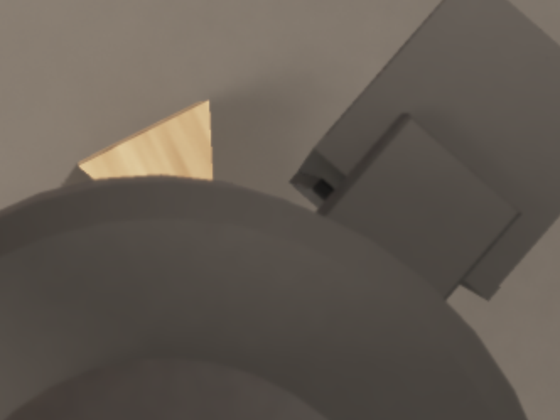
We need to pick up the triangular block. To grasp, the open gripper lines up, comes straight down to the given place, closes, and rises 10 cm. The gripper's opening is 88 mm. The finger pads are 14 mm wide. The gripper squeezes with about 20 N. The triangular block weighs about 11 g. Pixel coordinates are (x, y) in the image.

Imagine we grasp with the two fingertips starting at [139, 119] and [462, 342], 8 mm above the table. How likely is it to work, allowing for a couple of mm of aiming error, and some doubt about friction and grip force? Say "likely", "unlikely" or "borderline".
borderline
